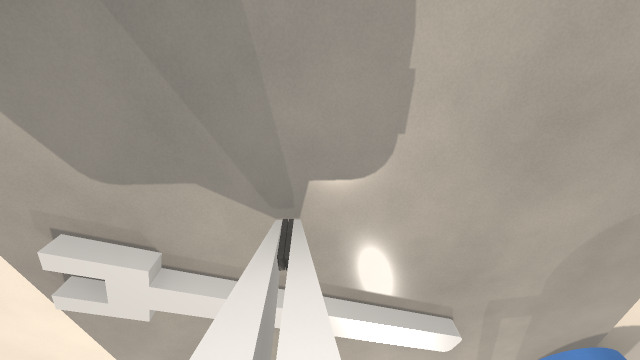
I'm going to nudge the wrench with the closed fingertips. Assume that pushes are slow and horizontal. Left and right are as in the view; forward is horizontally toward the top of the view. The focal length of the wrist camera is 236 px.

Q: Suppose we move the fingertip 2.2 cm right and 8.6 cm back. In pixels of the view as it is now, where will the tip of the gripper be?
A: (335, 335)

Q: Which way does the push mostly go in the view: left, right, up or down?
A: down

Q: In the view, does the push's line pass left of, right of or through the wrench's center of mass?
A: Right of it

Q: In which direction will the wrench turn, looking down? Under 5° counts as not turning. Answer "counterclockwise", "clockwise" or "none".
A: clockwise
